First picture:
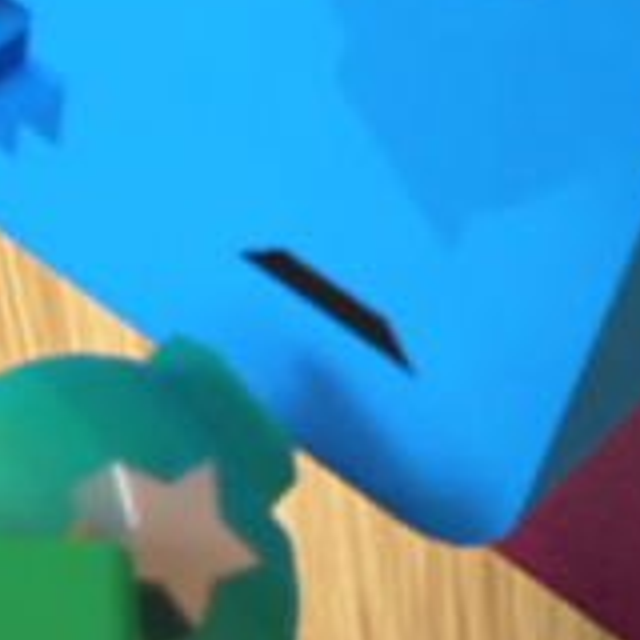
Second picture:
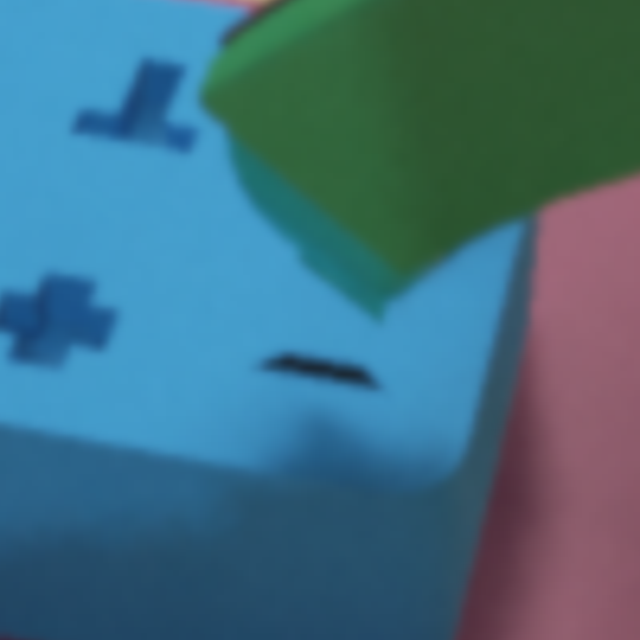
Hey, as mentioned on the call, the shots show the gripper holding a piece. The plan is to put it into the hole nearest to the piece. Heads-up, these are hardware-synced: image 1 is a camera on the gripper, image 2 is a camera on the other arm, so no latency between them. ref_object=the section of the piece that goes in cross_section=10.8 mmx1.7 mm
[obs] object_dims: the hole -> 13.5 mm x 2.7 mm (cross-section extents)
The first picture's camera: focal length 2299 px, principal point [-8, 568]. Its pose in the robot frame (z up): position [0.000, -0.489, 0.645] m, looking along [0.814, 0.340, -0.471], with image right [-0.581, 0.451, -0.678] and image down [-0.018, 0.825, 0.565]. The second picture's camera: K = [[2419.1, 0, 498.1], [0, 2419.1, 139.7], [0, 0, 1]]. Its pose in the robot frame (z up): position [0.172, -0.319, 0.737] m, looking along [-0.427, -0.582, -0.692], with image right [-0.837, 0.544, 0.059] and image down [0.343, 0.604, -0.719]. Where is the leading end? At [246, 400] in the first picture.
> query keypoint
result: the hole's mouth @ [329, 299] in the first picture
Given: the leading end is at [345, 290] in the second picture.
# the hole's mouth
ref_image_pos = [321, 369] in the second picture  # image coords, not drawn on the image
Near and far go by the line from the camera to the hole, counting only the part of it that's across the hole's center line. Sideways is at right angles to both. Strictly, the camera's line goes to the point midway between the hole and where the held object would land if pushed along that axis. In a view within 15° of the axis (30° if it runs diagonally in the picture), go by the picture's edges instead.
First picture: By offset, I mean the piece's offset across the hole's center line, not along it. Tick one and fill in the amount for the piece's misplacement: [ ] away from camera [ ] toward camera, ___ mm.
Toward camera, 2 mm
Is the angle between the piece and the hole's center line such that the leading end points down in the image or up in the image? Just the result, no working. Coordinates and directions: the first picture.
Up
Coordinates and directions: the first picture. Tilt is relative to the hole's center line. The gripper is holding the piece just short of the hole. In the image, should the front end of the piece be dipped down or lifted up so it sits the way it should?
down
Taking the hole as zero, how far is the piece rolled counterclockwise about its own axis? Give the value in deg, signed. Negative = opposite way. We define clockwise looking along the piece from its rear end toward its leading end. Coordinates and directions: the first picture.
-29.5
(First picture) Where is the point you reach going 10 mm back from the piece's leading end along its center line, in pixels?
[139, 512]
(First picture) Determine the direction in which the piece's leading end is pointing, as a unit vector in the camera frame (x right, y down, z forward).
[0.61, -0.62, 0.49]
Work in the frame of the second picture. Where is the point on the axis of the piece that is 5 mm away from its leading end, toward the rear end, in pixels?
[351, 254]
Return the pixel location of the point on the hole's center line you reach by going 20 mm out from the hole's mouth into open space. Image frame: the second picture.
[323, 222]
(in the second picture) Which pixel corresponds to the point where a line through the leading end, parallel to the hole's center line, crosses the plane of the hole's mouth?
[344, 363]
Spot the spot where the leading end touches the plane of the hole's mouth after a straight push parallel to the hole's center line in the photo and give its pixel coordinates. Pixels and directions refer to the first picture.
[360, 303]
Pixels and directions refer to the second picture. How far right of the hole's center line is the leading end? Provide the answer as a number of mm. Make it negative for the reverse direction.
2
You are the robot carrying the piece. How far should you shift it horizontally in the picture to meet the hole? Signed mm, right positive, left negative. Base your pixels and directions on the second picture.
-2 mm
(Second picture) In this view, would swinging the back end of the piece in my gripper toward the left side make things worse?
No
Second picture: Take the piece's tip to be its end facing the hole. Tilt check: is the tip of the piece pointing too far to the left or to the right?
left
